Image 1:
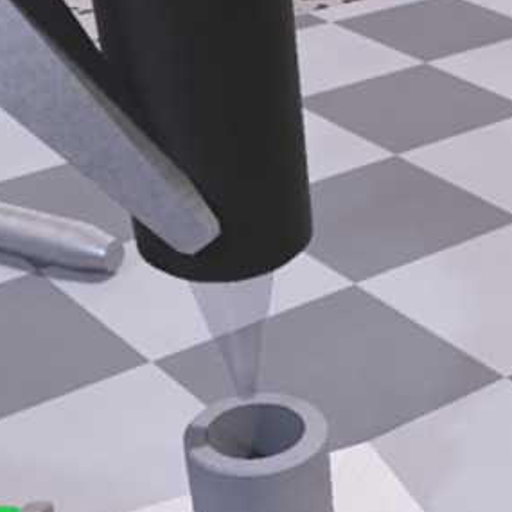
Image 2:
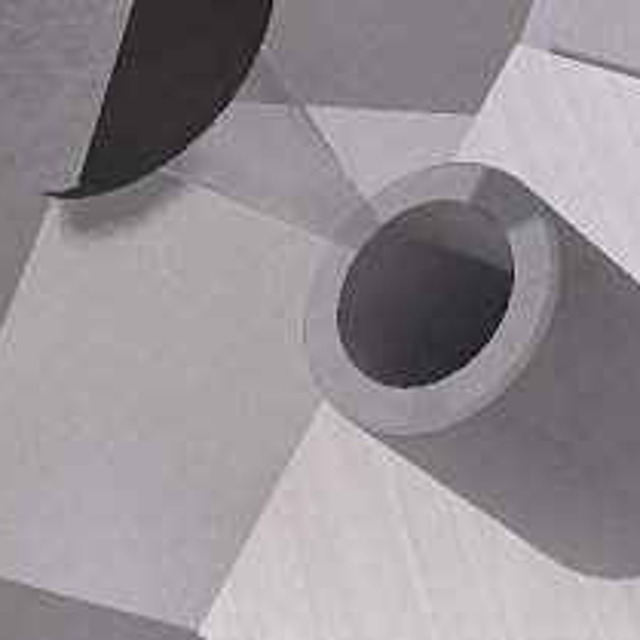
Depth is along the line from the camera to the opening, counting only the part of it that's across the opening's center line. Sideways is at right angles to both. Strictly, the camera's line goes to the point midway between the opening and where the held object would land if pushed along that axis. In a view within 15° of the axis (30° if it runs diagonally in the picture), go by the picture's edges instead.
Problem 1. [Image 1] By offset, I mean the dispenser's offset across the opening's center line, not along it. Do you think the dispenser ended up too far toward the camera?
Yes

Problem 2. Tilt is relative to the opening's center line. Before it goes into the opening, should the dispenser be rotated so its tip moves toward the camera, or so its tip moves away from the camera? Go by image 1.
It should be rotated so its tip moves toward the camera.

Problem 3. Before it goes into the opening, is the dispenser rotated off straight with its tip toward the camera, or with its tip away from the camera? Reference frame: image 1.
It's rotated with its tip away from the camera.

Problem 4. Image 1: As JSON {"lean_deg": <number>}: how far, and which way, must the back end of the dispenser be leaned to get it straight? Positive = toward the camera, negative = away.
{"lean_deg": -4}
